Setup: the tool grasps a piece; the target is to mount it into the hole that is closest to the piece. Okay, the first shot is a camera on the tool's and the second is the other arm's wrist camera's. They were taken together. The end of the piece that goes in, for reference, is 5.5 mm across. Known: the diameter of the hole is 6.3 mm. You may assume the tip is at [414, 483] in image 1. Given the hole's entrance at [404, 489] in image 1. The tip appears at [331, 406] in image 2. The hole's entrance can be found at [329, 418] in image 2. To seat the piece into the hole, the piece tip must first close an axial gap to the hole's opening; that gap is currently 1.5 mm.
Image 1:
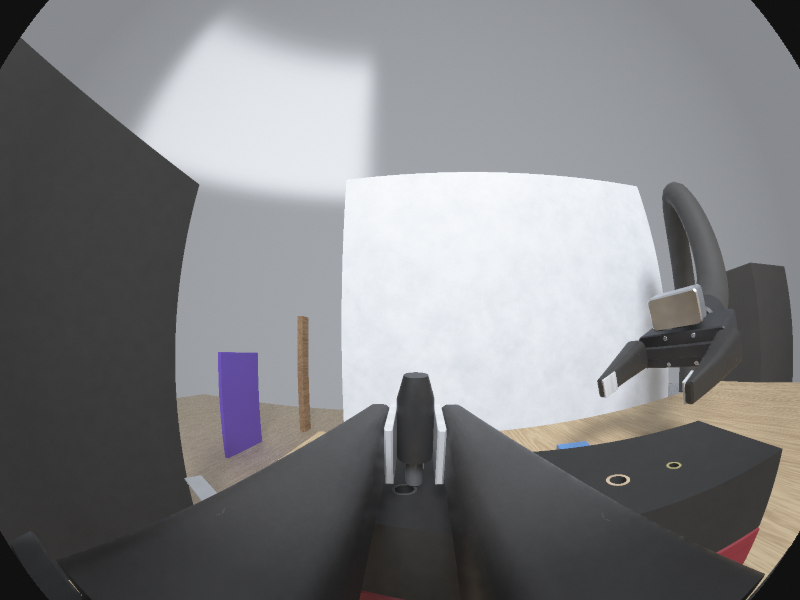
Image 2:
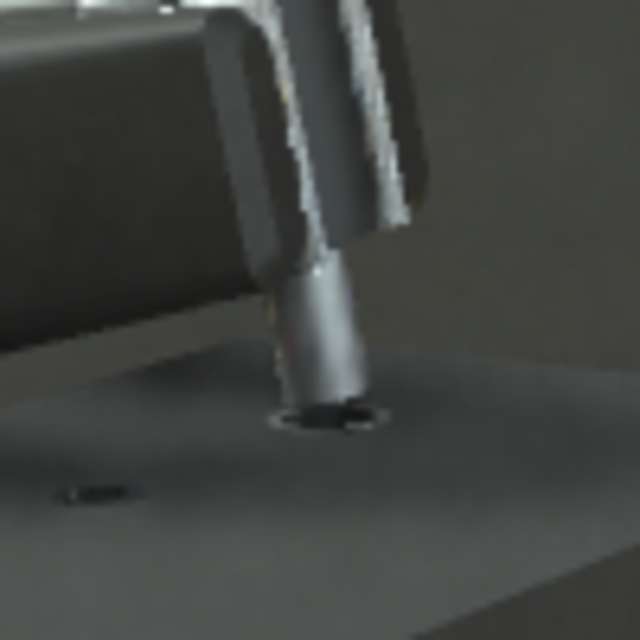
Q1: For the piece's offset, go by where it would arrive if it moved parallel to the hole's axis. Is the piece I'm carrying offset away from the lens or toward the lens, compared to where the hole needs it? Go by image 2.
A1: It's offset toward the lens.

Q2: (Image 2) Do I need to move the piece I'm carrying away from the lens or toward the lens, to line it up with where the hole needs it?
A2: I need to move it away from the lens.

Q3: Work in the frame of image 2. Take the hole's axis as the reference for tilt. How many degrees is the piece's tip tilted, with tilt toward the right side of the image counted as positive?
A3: 9°

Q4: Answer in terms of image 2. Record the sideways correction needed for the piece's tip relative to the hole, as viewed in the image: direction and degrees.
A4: Left, 9°
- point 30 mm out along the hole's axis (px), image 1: [402, 402]
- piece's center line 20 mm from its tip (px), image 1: [415, 430]
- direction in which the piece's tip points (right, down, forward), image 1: [0.00, 1.00, -0.02]
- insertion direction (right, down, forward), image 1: [0.02, 0.99, -0.17]
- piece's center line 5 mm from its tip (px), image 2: [315, 331]
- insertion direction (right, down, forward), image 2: [0.02, 0.97, 0.24]
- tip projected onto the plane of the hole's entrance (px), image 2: [332, 430]
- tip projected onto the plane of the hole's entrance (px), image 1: [414, 487]
